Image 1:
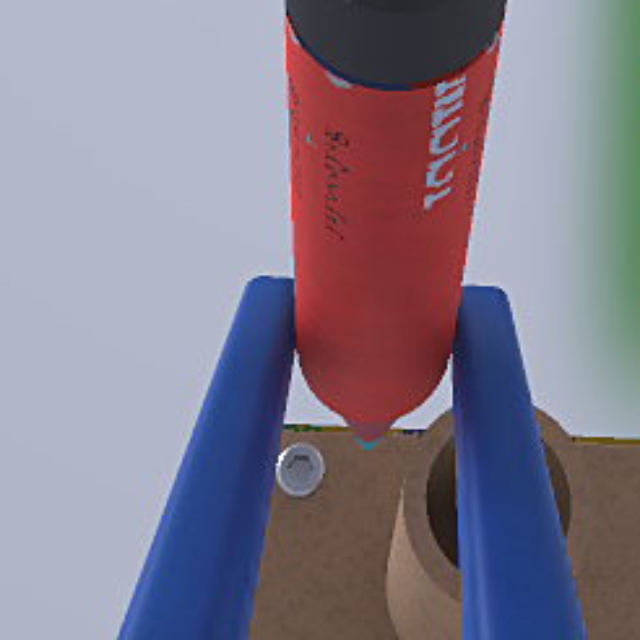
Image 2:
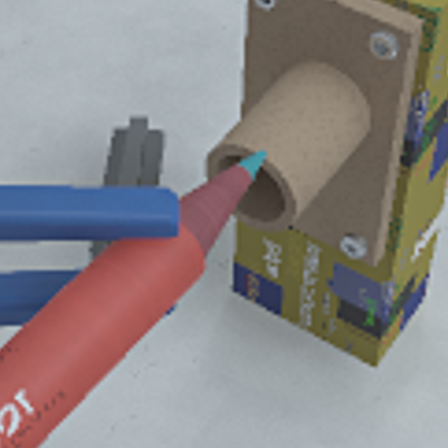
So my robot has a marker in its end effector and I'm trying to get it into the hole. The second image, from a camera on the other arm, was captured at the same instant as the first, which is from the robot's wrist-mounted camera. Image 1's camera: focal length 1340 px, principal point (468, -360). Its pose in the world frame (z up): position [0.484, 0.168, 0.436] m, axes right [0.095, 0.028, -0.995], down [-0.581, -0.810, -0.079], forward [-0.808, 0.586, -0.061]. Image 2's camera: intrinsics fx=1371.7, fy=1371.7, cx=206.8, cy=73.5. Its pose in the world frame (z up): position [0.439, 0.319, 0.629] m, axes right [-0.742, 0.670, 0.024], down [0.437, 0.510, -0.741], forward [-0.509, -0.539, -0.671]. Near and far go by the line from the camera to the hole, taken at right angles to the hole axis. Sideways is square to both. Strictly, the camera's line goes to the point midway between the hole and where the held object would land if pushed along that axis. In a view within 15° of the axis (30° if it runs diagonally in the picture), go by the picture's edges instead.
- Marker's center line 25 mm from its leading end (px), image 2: (191, 225)
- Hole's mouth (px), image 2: (249, 188)
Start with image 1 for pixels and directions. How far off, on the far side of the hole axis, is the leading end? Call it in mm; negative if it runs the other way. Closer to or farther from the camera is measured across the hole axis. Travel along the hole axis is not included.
0.7
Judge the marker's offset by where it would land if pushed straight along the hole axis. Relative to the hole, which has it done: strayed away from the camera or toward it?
away
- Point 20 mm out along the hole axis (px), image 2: (197, 247)
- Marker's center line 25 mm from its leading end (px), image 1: (373, 362)
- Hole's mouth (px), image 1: (498, 499)
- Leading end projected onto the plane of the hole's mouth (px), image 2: (271, 143)
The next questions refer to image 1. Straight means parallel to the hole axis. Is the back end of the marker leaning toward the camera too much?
Yes
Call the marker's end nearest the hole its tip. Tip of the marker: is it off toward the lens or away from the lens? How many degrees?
Away from the lens, 2°
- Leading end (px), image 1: (368, 442)
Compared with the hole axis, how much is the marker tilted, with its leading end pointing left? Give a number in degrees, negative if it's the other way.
-1
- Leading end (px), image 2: (263, 152)
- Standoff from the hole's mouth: 3.2 mm
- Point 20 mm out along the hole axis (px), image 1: (519, 436)
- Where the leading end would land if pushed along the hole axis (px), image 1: (366, 452)
